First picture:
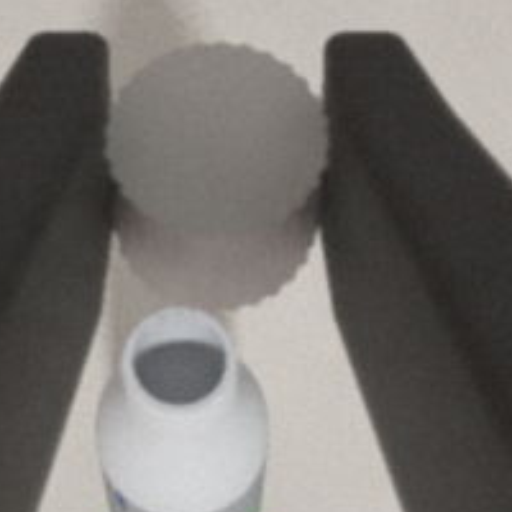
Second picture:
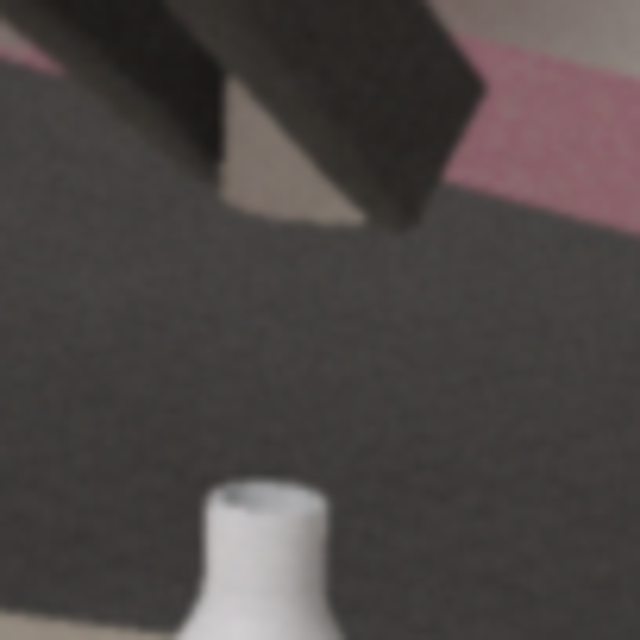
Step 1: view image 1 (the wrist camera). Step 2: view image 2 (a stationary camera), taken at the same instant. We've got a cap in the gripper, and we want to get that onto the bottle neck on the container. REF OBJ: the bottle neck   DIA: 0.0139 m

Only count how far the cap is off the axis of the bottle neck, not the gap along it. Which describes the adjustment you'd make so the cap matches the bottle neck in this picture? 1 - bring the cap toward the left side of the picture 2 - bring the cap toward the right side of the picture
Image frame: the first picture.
1
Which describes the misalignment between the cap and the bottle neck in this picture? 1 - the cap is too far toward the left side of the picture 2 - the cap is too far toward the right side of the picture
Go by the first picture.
2
